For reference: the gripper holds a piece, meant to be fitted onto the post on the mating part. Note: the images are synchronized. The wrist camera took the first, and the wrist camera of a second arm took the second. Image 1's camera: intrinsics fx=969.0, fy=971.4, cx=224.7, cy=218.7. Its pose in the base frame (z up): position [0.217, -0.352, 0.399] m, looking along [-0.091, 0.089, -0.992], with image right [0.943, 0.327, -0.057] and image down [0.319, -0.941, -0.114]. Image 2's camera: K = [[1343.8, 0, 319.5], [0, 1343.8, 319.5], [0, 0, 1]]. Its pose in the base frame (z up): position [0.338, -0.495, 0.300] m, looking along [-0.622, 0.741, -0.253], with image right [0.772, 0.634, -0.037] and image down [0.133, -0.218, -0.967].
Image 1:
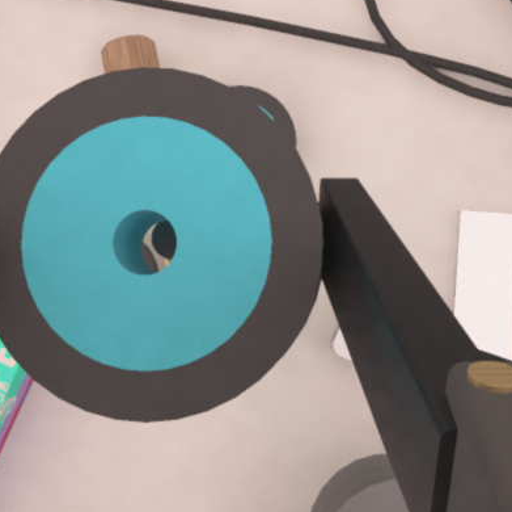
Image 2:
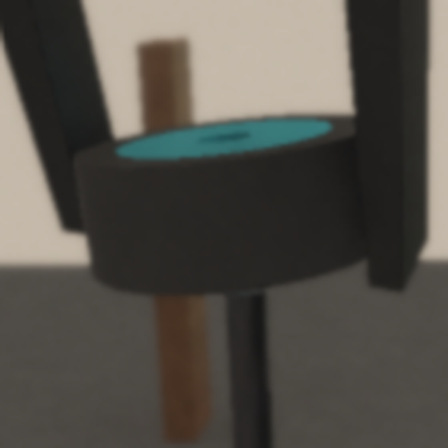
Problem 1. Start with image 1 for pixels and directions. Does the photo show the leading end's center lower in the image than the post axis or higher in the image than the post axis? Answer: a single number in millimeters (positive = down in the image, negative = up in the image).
2.1
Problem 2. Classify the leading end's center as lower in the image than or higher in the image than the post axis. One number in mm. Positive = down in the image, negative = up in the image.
2.1
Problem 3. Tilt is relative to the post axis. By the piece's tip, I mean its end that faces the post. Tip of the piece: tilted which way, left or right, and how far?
3° to the right
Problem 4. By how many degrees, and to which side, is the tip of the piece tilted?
3° to the right
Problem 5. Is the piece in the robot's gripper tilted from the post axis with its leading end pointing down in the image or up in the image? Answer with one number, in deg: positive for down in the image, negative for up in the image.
-2
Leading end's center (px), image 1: (169, 248)
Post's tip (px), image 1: (172, 237)
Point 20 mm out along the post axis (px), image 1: (155, 223)
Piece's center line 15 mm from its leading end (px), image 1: (150, 243)
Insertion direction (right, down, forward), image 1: [0.06, 0.11, 0.99]
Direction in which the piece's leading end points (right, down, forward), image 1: [0.12, 0.07, 0.99]
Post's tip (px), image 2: (245, 290)
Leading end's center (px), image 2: (239, 257)
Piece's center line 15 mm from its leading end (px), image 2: (227, 161)
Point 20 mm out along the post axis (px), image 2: (238, 164)
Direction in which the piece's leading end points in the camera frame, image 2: [0.11, 0.96, 0.27]
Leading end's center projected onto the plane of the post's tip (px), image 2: (241, 294)
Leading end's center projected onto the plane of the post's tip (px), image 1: (174, 251)
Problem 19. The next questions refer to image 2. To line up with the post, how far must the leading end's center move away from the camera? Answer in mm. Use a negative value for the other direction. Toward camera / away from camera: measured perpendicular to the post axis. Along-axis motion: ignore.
2.1
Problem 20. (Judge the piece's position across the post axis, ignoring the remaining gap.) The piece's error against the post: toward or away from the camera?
Toward
